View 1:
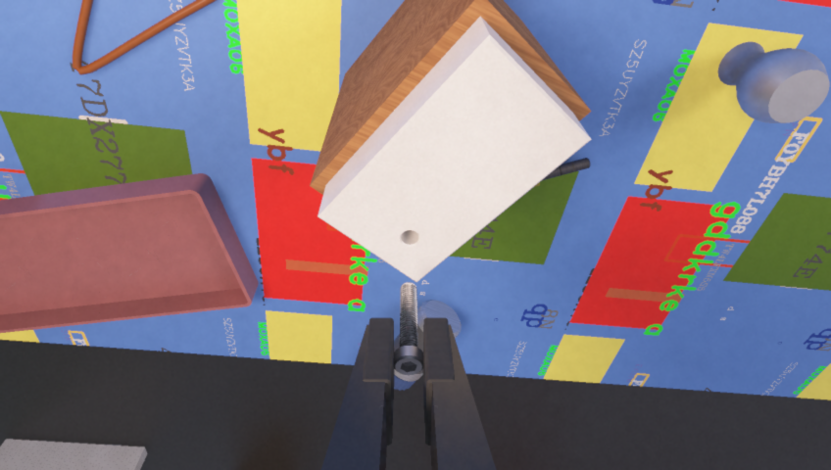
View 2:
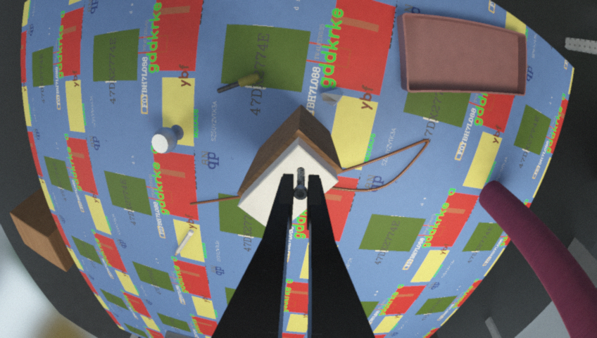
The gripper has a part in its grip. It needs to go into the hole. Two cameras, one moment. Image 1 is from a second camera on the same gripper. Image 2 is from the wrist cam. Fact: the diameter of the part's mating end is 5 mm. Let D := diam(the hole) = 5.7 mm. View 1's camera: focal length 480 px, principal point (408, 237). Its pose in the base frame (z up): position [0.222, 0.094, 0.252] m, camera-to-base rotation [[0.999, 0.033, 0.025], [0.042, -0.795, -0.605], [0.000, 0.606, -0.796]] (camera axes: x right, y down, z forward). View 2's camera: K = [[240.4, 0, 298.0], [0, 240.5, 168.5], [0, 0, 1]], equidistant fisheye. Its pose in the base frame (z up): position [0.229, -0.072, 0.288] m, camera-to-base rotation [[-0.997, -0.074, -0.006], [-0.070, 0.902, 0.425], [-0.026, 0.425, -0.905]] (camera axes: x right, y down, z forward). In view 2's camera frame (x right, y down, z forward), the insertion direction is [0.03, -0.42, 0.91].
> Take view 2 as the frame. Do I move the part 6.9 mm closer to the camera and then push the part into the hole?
No. That move goes the wrong way. Shift the part 6.9 mm farther from the camera. Then guide it straight in.
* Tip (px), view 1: (408, 288)
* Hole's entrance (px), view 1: (409, 238)
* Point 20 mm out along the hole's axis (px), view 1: (410, 281)
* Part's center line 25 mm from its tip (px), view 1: (408, 355)
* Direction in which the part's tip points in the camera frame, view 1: [0.00, -0.61, 0.80]
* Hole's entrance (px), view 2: (300, 170)
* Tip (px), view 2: (301, 171)
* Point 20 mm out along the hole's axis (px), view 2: (300, 184)
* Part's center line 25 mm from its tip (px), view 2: (300, 191)
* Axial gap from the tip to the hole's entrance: 15.4 mm
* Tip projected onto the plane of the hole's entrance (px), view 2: (301, 161)
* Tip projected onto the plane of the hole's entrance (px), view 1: (408, 255)

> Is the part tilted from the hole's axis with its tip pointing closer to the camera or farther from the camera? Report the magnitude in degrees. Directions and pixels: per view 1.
0°
